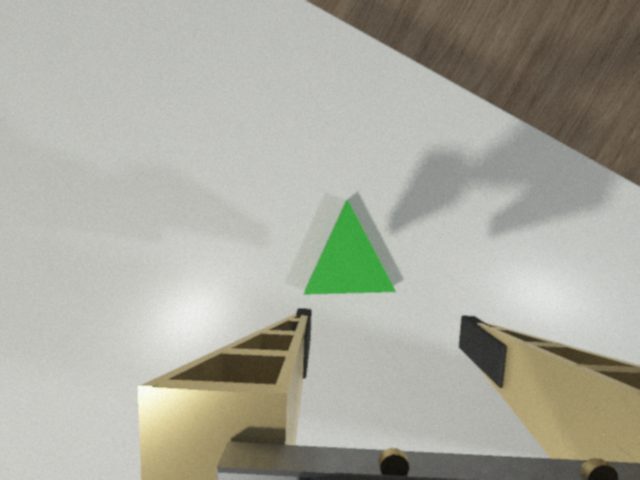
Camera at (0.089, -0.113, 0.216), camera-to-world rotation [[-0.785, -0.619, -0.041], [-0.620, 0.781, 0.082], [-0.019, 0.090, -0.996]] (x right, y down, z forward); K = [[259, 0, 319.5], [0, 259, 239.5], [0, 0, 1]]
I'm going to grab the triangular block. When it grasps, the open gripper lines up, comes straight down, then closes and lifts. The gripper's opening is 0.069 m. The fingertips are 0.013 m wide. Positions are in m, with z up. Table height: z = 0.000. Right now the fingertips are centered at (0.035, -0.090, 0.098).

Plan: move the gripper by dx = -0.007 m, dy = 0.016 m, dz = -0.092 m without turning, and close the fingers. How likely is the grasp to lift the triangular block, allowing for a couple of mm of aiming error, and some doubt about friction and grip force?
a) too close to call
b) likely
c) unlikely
c
